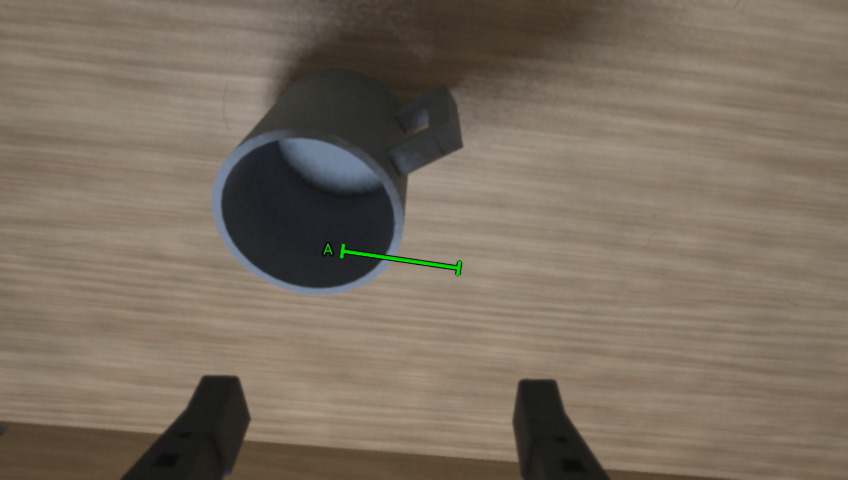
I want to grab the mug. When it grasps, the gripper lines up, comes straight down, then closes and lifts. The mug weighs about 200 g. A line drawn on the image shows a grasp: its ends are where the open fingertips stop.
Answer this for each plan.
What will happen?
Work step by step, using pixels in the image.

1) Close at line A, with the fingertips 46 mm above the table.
Open fingertips: (342, 251) and (458, 268)
Way in: a finger hits the mug at (311, 287).
Answer: A finger hits the mug on the way in.
